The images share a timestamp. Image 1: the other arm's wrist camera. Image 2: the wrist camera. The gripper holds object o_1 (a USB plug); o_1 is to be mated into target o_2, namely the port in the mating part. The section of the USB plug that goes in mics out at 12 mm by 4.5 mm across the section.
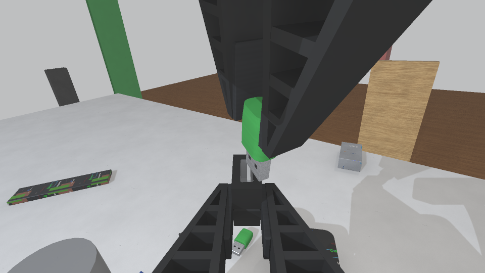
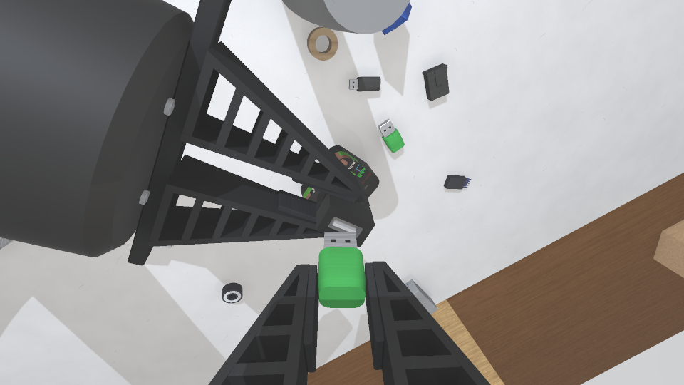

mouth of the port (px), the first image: (246, 170)
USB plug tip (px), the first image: (256, 169)
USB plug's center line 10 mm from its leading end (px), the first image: (258, 152)
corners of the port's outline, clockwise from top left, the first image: (240, 159), (252, 159), (253, 182), (239, 182)
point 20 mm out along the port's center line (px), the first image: (246, 131)
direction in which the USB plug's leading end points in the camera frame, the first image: [-0.02, 0.78, 0.62]
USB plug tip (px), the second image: (339, 236)
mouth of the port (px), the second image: (345, 227)
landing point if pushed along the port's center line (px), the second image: (339, 235)
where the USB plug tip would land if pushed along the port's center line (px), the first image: (256, 170)
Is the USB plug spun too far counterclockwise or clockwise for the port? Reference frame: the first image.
Counterclockwise
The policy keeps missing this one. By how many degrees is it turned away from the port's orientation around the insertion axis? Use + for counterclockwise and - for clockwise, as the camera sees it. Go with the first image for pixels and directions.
25°
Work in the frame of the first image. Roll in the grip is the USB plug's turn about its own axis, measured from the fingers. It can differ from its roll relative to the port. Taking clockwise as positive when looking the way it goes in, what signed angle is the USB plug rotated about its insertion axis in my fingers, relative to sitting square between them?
4°
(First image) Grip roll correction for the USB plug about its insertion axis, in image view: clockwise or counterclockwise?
counterclockwise
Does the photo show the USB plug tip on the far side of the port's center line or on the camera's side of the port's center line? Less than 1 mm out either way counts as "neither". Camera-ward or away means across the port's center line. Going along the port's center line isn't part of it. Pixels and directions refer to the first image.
neither
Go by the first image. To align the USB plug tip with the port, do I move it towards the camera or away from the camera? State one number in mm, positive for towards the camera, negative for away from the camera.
0
